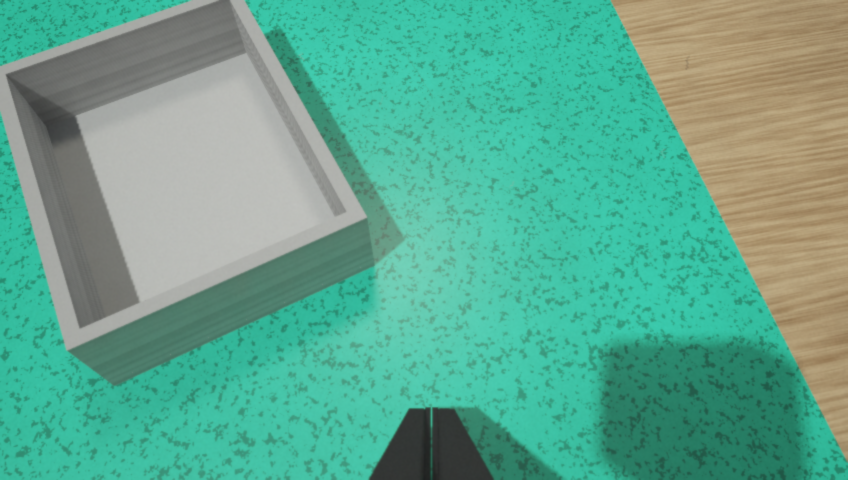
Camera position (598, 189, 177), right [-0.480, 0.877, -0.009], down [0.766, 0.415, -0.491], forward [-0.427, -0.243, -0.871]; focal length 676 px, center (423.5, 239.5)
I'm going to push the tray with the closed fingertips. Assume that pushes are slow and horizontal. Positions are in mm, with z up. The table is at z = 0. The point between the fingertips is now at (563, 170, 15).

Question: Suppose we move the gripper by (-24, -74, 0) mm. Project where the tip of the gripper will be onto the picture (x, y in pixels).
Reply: (240, 225)

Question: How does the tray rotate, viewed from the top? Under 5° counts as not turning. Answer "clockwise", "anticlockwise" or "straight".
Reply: straight
